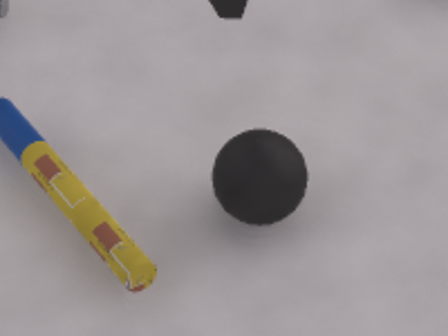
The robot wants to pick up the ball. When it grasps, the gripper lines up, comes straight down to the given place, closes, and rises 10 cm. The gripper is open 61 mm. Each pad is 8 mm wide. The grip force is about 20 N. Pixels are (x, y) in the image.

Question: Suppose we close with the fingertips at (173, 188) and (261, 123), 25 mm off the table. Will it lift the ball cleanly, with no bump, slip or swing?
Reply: No
